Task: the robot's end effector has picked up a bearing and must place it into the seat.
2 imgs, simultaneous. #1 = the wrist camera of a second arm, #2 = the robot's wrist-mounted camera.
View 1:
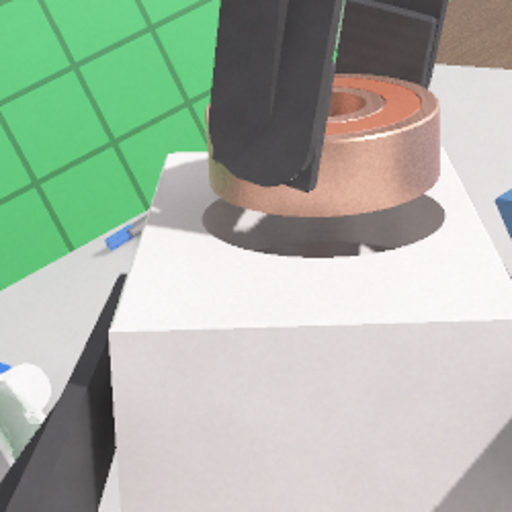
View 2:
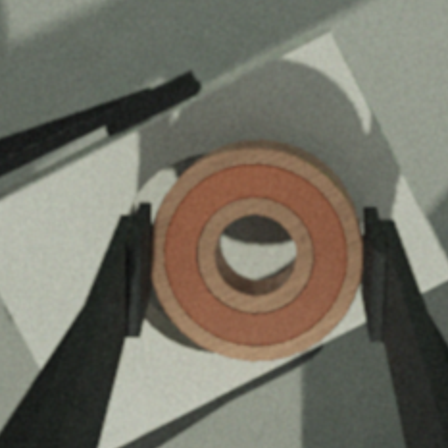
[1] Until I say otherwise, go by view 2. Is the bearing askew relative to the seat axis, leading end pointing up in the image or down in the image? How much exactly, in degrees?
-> 0°

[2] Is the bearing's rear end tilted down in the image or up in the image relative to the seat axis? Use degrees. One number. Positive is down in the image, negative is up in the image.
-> 0

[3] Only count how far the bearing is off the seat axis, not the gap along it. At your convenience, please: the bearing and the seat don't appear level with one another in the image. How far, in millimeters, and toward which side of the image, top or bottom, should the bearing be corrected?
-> Toward the bottom, 2.8 mm

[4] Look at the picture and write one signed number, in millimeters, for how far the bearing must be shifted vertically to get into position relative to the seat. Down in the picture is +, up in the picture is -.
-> +2.8 mm

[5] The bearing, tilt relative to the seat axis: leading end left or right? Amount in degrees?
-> Right, 3°

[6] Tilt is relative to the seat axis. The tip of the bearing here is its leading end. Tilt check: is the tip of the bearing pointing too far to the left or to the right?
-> right

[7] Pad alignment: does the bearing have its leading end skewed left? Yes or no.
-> No

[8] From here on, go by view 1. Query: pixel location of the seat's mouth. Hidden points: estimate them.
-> (323, 213)

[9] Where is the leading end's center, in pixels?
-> (324, 172)

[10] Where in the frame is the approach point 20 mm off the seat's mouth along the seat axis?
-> (321, 70)

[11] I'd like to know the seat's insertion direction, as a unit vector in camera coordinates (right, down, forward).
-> [0.01, 0.97, 0.25]

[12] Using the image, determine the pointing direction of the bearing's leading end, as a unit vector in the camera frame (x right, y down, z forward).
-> [0.04, 0.95, 0.30]

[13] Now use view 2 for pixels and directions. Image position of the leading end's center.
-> (259, 241)

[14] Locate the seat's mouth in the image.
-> (220, 253)

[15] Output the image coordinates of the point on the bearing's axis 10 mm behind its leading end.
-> (255, 255)

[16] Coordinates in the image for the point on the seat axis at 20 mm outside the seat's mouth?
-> (214, 283)

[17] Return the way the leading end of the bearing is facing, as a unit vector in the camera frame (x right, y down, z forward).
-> [0.06, -0.05, 1.00]

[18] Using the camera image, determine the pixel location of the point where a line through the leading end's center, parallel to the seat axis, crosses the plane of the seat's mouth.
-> (259, 236)

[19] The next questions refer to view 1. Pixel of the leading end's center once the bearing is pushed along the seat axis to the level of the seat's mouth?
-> (325, 197)
